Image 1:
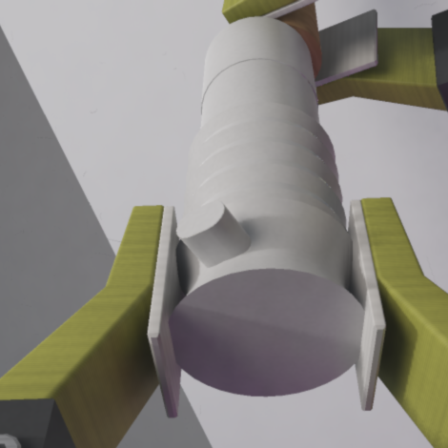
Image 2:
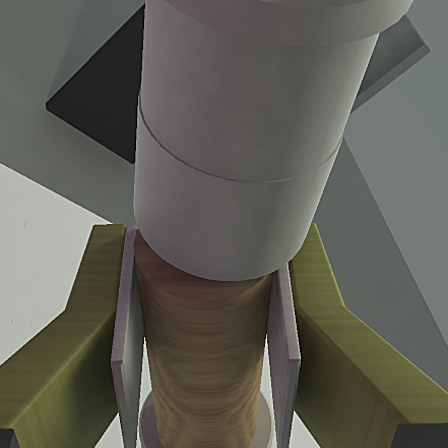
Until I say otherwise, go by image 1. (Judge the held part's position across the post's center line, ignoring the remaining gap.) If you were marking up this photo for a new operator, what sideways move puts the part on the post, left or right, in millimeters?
Right, 5 mm

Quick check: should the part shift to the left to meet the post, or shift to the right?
It should shift to the right.

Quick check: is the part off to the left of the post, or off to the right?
It's off to the left.

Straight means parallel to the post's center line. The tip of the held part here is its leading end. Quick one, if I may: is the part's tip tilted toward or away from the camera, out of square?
Away
